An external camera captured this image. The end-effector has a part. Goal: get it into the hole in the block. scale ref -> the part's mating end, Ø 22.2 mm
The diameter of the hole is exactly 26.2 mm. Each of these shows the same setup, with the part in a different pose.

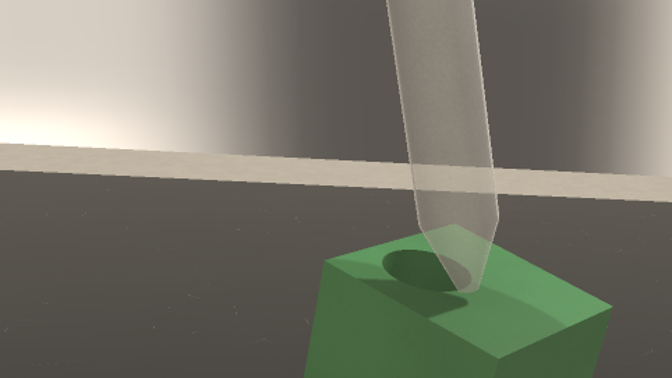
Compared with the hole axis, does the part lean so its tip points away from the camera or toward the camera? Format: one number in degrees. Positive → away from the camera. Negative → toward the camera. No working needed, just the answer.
-9.0
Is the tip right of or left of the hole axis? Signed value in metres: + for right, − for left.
0.0125
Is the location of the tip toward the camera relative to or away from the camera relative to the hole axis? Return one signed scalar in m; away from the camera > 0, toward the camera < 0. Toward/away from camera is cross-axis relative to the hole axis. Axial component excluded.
-0.0138

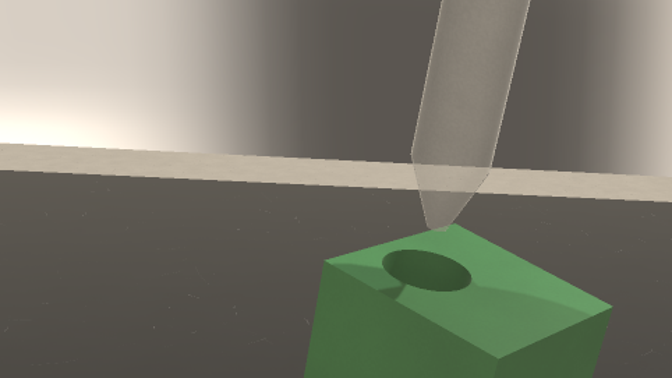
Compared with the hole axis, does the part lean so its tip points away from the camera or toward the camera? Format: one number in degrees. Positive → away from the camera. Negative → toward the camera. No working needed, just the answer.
0.0
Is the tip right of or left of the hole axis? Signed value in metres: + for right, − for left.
0.0000
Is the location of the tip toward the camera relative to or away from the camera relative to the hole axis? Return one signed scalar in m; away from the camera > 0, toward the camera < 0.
0.0000

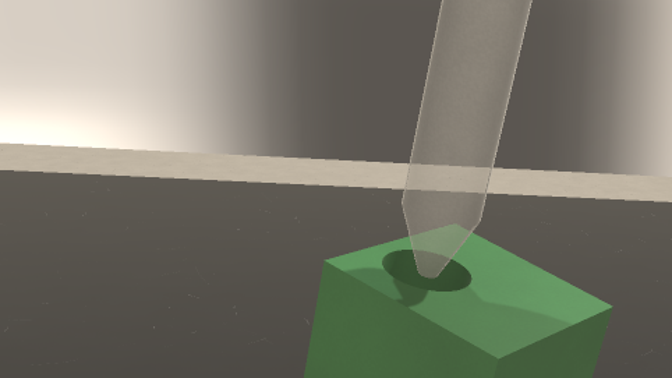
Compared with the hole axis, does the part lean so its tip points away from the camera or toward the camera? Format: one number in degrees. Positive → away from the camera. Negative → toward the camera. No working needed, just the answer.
0.4
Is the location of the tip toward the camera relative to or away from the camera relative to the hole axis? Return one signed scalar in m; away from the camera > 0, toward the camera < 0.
-0.0055

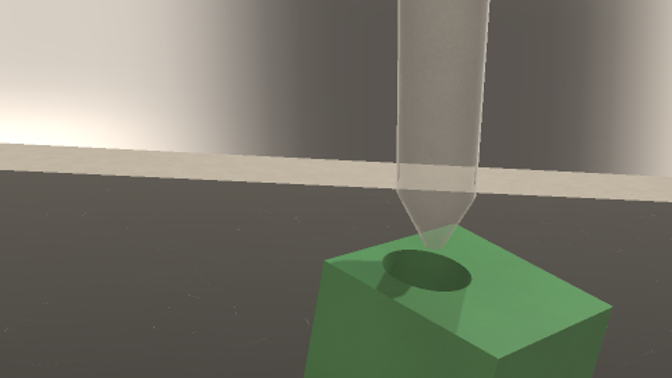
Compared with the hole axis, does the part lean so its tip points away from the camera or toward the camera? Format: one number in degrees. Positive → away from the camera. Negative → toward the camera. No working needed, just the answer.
17.1
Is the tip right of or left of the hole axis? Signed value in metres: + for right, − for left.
0.0004
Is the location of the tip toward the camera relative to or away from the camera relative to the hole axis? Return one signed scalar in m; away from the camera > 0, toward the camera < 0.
0.0053

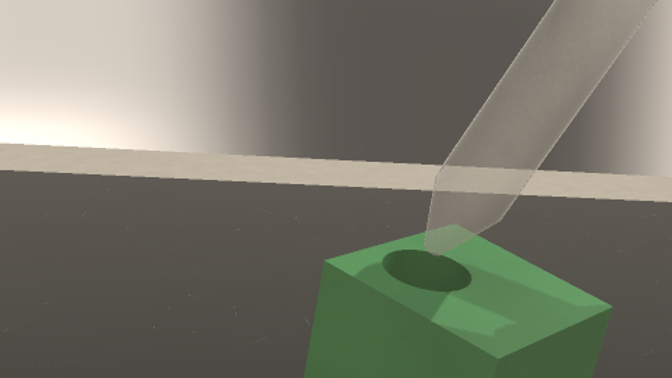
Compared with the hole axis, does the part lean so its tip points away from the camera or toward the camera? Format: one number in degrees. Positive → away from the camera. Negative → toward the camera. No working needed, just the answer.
-0.4
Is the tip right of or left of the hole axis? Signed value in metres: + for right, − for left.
0.0001
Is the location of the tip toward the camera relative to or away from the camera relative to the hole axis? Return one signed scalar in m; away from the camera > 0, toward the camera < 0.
0.0033

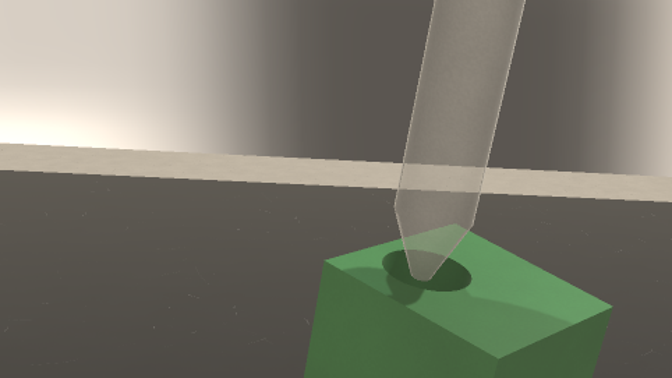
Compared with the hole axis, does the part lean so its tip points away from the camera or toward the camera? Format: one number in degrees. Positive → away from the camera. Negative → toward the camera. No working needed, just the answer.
2.0
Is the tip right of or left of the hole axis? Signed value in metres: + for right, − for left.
-0.0014
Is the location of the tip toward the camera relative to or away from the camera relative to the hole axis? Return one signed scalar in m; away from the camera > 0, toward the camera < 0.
-0.0057

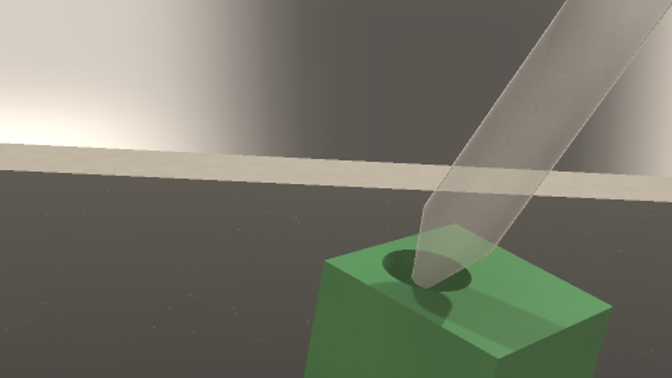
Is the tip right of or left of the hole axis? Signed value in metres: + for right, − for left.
-0.0012
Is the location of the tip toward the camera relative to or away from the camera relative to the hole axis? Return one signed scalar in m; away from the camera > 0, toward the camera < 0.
-0.0113

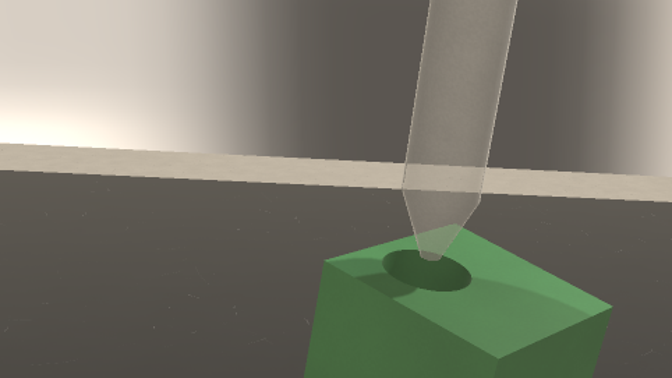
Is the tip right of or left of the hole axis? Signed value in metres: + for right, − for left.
0.0000
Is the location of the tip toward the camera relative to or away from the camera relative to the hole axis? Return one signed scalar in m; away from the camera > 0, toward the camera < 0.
0.0010
